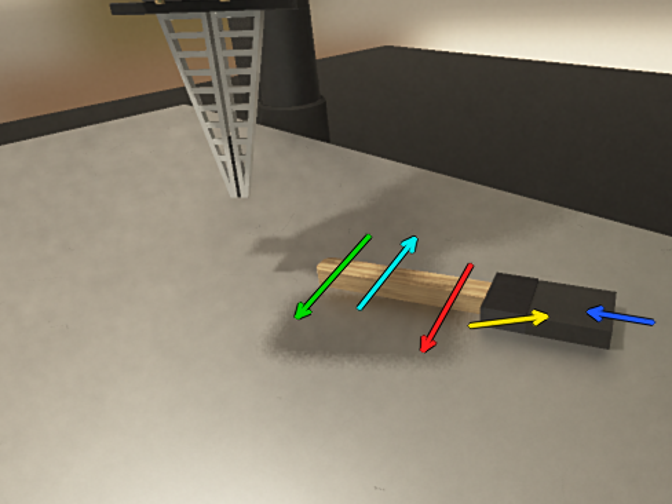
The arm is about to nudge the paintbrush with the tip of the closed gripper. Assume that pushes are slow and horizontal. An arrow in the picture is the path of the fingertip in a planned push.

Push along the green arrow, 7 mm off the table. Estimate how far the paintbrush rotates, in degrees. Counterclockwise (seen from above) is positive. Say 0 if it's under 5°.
27
